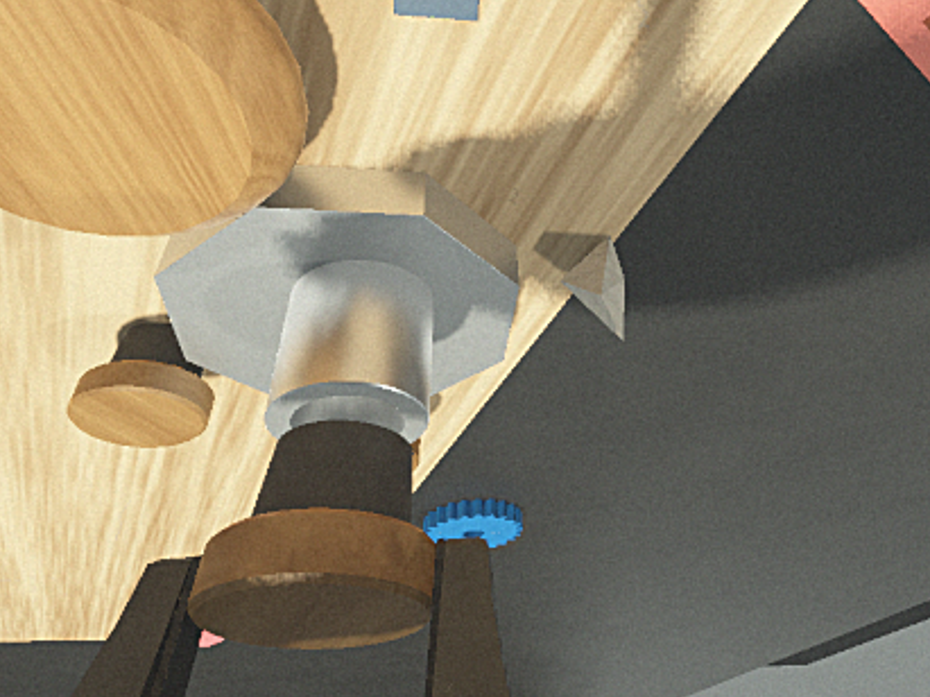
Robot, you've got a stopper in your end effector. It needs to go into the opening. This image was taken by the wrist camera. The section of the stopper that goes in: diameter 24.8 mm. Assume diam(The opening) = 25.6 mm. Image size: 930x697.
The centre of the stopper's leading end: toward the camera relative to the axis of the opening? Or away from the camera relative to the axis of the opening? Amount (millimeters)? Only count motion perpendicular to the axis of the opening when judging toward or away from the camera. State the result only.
Toward, 35.4 mm
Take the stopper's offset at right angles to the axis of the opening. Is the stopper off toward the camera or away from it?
toward
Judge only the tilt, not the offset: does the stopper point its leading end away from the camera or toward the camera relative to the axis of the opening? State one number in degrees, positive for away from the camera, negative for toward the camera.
0
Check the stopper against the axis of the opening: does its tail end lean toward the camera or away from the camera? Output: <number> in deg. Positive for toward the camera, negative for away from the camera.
0
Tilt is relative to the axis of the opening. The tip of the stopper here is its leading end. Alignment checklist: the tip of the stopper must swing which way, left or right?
left
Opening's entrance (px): [348, 423]
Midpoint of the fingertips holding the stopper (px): [326, 554]
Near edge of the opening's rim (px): [352, 395]
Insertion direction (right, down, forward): [-0.11, -0.71, 0.69]
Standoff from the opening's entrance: 23.4 mm
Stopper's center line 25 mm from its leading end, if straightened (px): [325, 616]
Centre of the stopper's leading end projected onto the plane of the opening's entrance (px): [360, 337]
